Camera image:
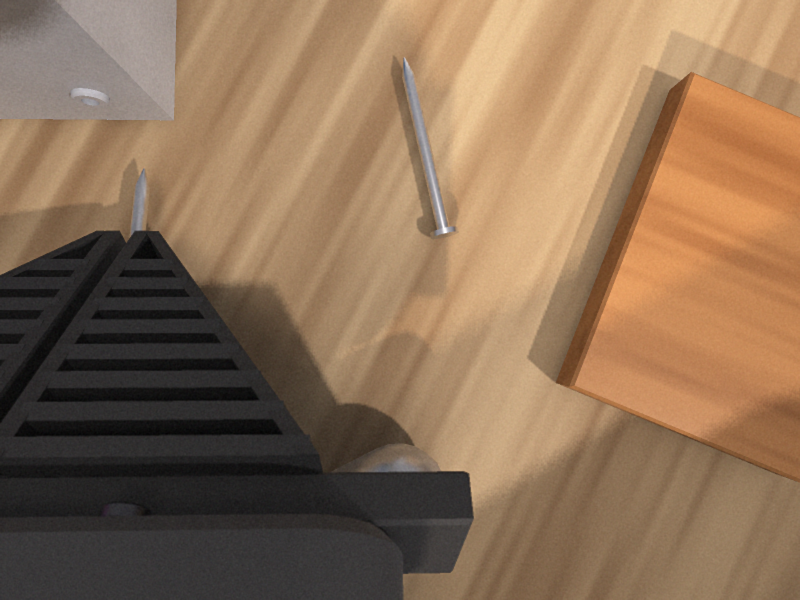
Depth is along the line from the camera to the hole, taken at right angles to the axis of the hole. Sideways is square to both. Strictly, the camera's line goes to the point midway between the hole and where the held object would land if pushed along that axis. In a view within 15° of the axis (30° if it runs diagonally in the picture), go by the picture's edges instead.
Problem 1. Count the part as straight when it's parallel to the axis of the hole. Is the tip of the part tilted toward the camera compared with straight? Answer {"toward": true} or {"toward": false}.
{"toward": false}
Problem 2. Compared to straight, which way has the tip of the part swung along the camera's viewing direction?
Away from the camera
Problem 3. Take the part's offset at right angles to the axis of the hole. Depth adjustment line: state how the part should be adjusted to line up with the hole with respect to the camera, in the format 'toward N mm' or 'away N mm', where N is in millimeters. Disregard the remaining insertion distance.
toward 1.6 mm
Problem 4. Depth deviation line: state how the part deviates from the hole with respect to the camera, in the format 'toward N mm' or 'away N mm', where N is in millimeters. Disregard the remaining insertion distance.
away 1.6 mm
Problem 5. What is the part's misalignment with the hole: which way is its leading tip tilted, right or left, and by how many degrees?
Right, 4 degrees
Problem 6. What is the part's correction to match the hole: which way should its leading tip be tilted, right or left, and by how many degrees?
Left, 4 degrees
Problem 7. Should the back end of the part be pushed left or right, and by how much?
Right, 4°
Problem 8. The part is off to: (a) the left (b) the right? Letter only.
b
